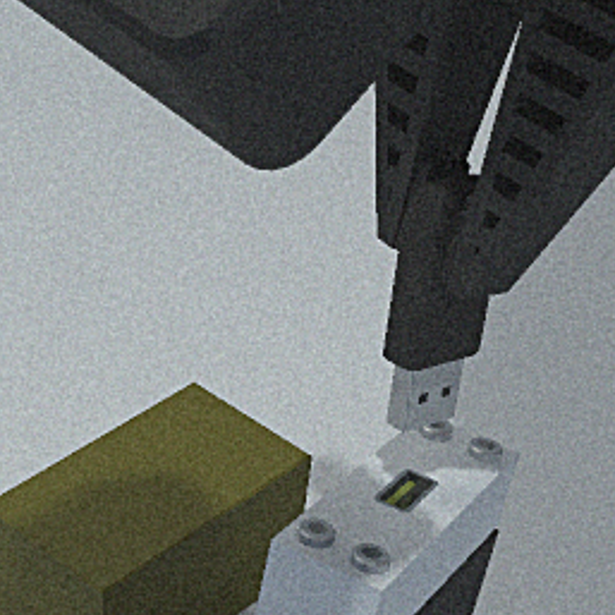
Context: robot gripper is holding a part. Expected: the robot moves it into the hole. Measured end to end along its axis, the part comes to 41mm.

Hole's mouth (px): (406, 490)

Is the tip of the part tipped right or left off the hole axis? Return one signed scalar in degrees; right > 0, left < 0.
5

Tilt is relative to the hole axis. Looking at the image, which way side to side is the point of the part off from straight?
Right
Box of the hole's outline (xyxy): [377, 471, 434, 510]
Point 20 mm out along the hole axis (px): (434, 388)
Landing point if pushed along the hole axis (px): (403, 481)
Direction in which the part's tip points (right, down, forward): [-0.08, 0.86, 0.51]
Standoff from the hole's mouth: 12.2 mm
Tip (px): (419, 420)
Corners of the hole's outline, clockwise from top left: (377, 499), (408, 471), (434, 482), (404, 510)

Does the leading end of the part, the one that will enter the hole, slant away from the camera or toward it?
toward

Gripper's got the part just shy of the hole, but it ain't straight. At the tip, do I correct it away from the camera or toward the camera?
Away

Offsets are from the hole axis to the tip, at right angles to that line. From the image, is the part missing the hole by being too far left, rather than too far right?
Yes
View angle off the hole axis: 60°

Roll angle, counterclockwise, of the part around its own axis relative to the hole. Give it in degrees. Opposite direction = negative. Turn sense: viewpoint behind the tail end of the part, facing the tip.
-21
